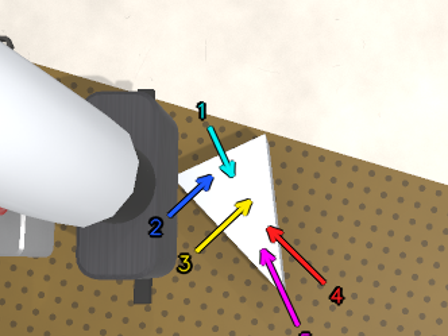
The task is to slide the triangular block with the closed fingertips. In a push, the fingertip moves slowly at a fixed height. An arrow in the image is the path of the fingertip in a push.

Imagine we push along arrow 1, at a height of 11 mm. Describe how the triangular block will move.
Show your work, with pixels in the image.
The push goes from [210, 128] to [231, 174].
In the image, it goes mostly down.
The center of mass is at [243, 204].
The push's line passes through the center of mass.
Pushing down, through the center of mass, slides it with almost no turn.
Answer: It slides along with almost no turn.
